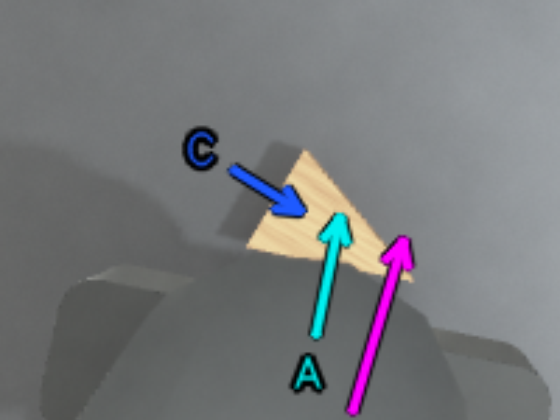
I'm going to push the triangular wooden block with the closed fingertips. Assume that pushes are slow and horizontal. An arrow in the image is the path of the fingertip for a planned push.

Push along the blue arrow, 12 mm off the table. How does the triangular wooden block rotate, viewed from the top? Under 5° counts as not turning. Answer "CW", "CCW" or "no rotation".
no rotation
